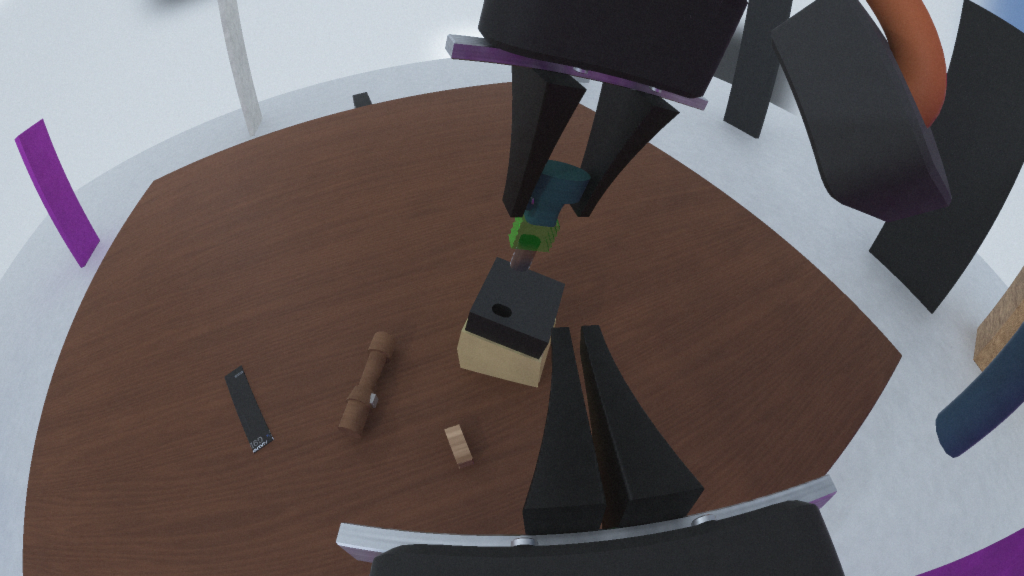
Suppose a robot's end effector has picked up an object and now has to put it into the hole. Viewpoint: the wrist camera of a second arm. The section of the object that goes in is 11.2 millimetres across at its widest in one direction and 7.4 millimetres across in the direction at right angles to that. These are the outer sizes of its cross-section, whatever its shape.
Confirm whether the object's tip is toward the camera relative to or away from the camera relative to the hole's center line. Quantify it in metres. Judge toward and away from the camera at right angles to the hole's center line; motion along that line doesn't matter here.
0.0106 m away
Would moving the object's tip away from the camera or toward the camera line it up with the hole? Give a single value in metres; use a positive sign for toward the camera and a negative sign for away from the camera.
0.0106
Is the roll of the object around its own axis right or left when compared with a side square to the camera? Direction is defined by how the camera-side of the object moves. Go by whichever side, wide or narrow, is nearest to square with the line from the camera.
right
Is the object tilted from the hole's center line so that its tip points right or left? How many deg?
2° left
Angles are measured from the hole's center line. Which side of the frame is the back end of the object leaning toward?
Right
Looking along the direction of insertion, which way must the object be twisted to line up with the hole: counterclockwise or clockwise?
clockwise
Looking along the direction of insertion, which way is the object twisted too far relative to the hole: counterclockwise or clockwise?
counterclockwise
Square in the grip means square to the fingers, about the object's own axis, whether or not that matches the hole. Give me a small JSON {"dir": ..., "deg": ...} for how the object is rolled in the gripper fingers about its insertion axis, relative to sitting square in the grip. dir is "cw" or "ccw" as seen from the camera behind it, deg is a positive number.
{"dir": "cw", "deg": 11}
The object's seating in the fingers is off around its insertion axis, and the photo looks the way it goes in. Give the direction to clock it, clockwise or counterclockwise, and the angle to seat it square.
counterclockwise, 11°
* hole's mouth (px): (501, 310)
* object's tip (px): (519, 266)
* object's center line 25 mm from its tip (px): (533, 233)
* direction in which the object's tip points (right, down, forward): [-0.26, 0.62, 0.74]
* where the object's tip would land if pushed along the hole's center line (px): (507, 298)
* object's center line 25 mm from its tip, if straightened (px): (531, 233)
